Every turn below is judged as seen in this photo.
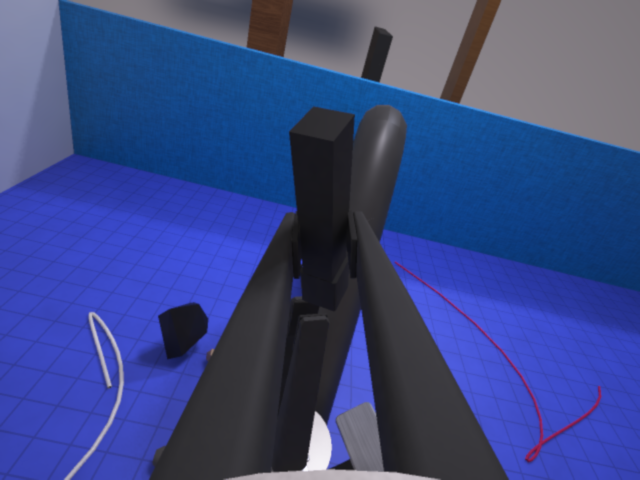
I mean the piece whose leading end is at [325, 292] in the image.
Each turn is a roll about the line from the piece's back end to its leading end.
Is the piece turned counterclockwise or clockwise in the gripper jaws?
Clockwise
